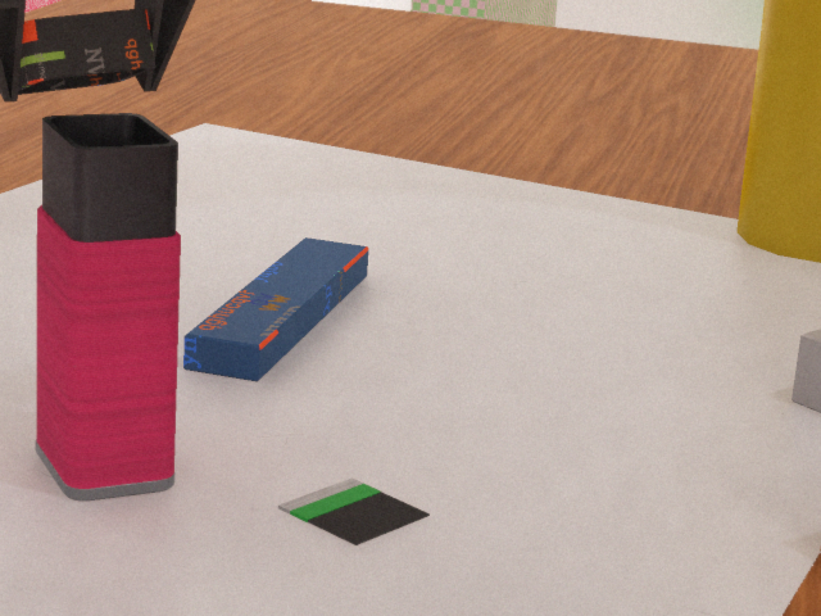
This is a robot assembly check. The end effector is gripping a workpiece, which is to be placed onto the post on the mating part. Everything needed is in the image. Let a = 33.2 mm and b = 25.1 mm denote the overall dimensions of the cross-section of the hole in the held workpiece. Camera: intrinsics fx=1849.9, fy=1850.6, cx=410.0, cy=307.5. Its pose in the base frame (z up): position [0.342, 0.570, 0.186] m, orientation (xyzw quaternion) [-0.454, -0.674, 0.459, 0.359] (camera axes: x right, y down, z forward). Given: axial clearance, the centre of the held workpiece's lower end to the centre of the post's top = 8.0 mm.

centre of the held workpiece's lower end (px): (78, 82)
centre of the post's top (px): (109, 130)
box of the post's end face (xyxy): [38, 112, 182, 150]
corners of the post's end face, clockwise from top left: (38, 116), (139, 112), (182, 145), (76, 150)
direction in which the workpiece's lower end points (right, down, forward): [0.15, 0.99, 0.07]
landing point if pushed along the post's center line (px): (77, 115)
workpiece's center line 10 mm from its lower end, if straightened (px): (78, 39)
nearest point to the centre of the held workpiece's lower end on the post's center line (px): (109, 96)

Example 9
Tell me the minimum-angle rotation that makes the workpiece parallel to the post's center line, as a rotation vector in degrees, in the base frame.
[-16, 10, 0]

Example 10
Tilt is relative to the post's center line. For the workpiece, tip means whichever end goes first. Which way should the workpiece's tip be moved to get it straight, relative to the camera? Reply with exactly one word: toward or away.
away

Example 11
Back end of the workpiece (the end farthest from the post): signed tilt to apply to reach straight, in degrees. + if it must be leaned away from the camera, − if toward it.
-16°

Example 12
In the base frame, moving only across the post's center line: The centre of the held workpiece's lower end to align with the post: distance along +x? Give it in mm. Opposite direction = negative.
+9

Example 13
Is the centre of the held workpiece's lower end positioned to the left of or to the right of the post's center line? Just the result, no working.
left

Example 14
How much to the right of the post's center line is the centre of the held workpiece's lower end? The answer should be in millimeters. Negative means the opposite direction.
-7

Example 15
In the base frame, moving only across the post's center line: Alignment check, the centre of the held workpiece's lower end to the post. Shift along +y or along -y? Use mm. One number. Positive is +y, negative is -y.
+13

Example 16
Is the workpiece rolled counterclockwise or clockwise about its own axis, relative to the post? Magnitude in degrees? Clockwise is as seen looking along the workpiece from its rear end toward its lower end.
0°

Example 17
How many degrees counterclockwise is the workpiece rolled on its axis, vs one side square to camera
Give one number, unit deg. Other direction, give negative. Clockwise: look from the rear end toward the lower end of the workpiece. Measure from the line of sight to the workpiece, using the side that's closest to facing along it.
+15

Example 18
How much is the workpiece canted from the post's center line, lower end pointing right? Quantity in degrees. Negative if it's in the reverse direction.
+10

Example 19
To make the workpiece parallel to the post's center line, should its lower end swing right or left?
left

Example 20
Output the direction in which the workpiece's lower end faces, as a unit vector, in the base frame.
[0.17, 0.28, -0.95]

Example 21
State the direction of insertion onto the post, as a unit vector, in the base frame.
[0.00, 0.00, -1.00]

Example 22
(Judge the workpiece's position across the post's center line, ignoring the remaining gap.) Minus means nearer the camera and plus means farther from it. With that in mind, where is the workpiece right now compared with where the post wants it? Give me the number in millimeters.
+14 mm

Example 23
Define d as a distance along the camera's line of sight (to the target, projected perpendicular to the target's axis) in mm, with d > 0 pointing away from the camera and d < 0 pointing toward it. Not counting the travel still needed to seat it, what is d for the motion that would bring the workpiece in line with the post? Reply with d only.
-14
